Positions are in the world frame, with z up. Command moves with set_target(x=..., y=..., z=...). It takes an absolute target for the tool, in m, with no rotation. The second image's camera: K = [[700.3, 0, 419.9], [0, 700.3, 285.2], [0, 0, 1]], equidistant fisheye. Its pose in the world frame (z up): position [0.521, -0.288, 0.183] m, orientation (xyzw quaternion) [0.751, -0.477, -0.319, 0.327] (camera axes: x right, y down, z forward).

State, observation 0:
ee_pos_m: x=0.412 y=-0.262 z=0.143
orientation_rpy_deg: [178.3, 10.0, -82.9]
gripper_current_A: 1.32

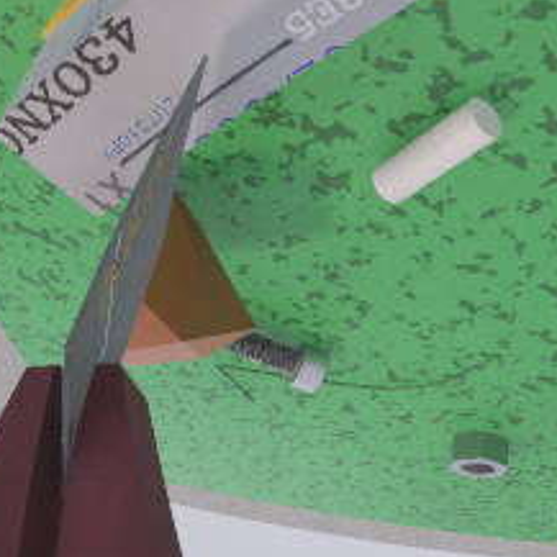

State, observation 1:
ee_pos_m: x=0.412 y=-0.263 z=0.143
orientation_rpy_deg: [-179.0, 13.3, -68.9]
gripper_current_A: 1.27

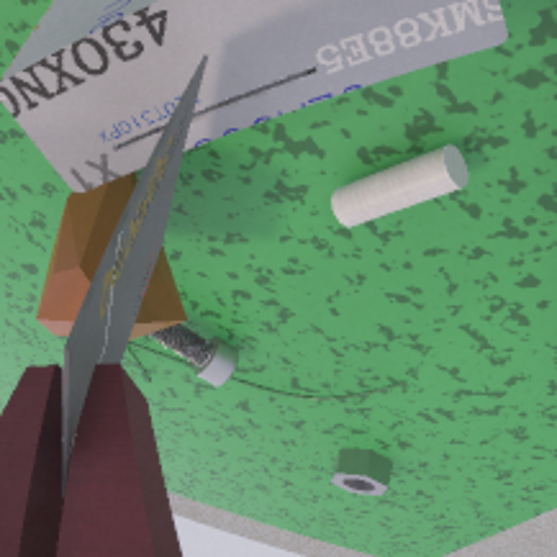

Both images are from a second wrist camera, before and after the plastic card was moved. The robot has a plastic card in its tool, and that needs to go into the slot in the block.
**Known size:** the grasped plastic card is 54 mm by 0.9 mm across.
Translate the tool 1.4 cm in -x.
set_target(x=0.398, y=-0.263, z=0.143)
